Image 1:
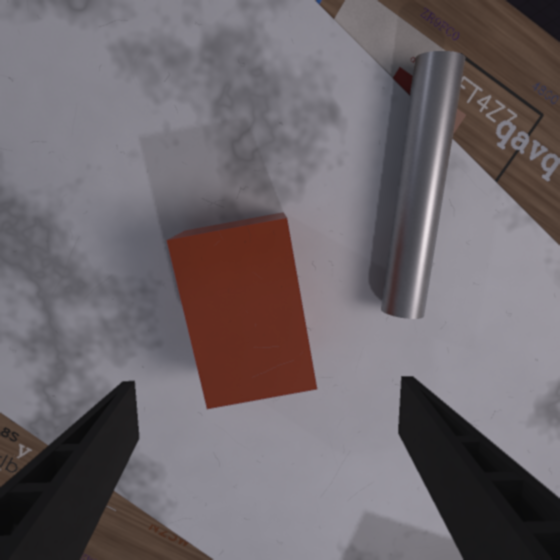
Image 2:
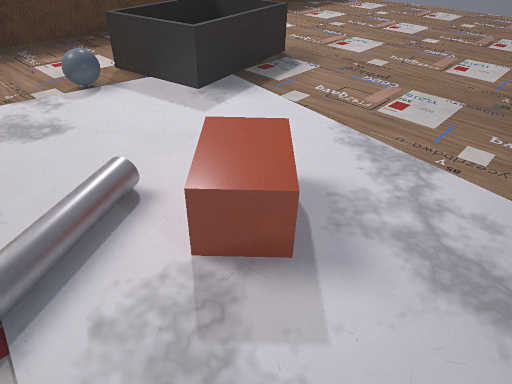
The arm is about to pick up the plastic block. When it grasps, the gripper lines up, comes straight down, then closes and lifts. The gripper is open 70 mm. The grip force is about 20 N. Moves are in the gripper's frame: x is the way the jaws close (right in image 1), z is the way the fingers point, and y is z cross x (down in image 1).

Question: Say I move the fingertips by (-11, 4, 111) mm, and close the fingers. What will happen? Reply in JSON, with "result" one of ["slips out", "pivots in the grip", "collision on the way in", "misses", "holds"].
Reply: {"result": "holds"}

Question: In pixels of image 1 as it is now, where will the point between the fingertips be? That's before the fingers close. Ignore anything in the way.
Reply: (246, 307)

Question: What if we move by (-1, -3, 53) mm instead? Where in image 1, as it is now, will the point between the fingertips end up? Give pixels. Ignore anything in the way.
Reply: (267, 333)

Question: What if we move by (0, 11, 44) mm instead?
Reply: (269, 376)

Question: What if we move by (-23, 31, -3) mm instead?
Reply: (185, 518)

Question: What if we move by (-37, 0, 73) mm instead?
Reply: (182, 324)

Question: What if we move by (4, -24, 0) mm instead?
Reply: (284, 321)

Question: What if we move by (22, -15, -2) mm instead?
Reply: (355, 356)

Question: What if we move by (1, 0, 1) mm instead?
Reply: (272, 405)

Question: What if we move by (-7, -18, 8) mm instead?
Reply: (242, 334)
